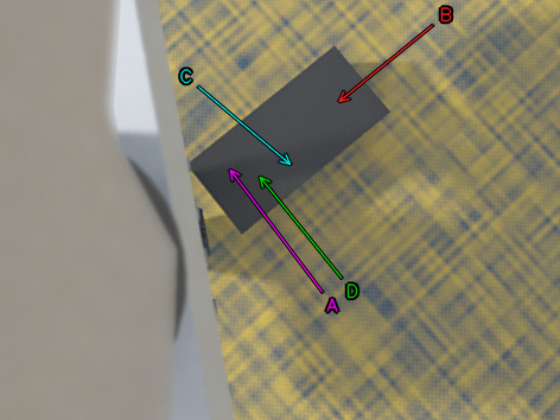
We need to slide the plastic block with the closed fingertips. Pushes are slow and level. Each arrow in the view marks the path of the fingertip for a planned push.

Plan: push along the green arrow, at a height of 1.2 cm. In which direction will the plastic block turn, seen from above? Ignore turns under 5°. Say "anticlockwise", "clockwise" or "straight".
clockwise

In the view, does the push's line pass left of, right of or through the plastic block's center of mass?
Left of it

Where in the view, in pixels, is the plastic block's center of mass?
(288, 142)

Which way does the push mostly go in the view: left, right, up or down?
up

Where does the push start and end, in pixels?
From (341, 278) to (260, 177)
